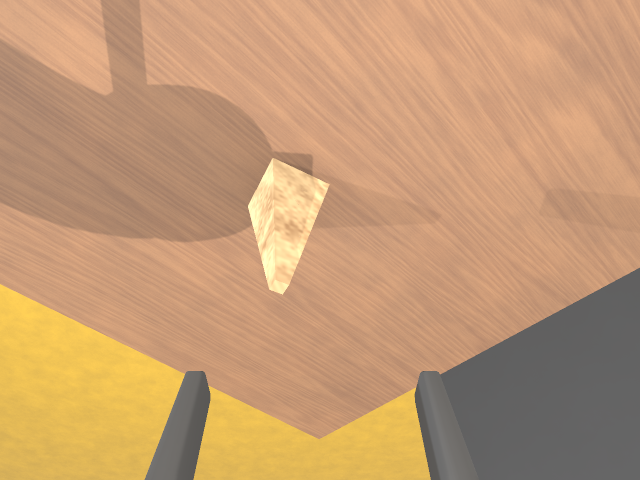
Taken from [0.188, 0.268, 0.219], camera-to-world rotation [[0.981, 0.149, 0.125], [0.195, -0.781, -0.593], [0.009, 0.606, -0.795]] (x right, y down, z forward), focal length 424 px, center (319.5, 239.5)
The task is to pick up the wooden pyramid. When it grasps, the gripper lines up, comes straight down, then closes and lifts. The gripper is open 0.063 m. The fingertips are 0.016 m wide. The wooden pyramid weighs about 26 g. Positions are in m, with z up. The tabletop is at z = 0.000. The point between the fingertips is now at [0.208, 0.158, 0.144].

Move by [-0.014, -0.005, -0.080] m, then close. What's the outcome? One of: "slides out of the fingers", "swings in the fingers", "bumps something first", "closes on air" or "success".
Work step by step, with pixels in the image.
Open fingertips: [212, 231] and [351, 232]
Their height above the table: 0.064 m
Way in: clear.
Between the pads: nothing. They close 0.003 m to the side of it.
Answer: closes on air
